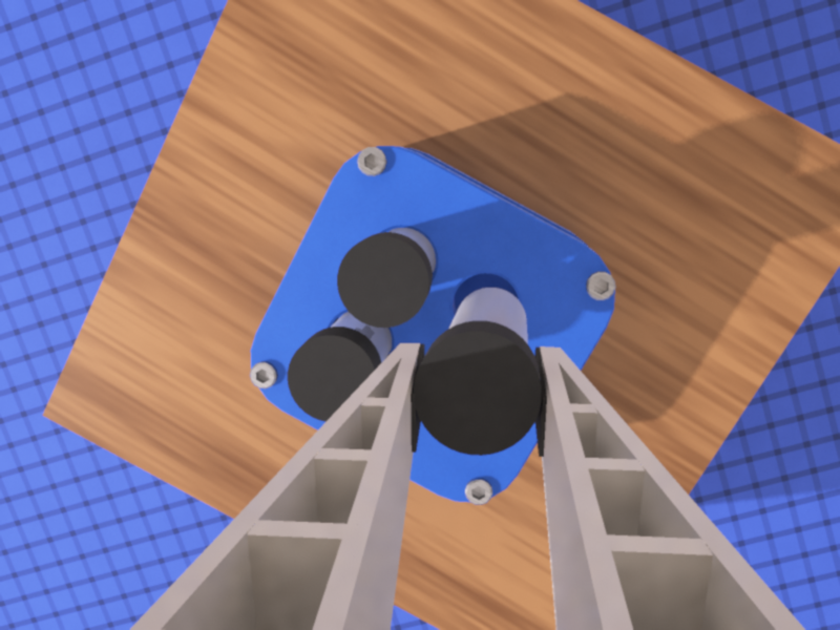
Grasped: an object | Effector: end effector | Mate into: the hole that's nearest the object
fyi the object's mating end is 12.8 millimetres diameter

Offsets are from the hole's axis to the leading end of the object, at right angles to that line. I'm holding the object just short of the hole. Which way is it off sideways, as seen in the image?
Right.
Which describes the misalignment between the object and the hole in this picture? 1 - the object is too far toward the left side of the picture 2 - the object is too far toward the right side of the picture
2
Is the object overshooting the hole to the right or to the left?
right
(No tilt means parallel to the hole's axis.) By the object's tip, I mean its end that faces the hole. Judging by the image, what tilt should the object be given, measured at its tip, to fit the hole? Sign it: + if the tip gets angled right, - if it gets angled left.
-2°
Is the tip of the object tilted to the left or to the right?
The tip is tilted to the right.
